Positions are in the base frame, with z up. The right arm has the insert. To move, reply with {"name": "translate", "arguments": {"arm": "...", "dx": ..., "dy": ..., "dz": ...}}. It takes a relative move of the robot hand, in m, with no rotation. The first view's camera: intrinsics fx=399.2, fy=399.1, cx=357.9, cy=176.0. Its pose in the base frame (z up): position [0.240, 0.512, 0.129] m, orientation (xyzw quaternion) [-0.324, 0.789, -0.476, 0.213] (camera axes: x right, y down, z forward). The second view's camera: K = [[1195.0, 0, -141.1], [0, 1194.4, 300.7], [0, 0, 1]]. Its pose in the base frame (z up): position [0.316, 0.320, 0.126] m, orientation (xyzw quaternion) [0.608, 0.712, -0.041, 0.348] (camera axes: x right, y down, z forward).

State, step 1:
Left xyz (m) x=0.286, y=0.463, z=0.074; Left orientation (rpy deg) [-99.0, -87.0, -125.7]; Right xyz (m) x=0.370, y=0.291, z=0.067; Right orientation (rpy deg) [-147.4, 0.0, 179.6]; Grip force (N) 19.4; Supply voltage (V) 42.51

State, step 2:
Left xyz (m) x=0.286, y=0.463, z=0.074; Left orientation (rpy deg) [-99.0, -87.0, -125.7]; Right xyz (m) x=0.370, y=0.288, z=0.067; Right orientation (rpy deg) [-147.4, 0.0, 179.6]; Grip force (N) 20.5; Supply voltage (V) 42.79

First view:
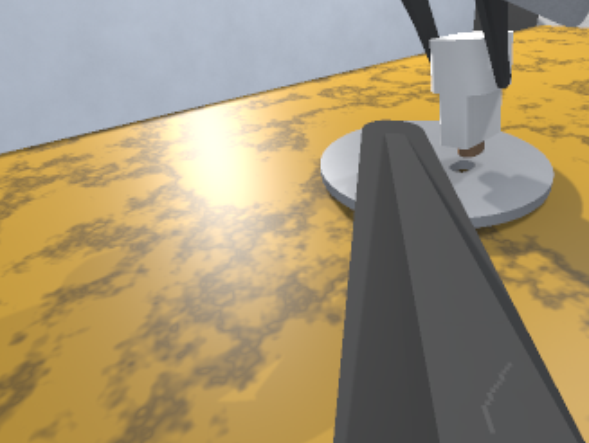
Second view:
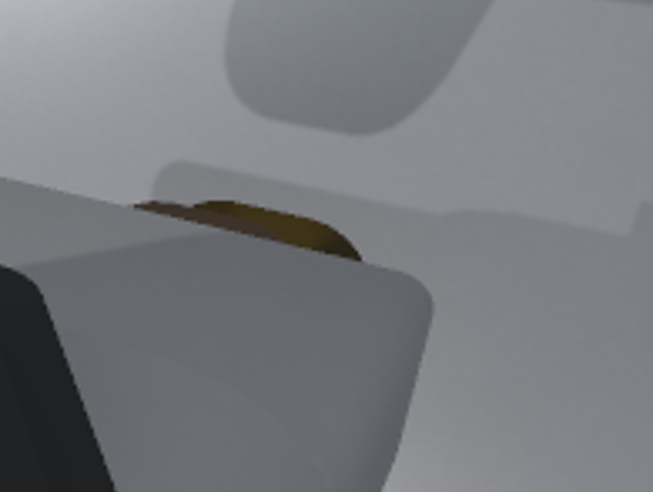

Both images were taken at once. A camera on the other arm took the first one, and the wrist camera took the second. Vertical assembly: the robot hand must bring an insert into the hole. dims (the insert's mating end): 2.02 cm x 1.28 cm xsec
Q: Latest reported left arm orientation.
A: [-99.0, -87.0, -125.7]
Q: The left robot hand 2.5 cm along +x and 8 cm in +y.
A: {"name": "translate", "arguments": {"arm": "left", "dx": 0.025, "dy": 0.080, "dz": 0.000}}
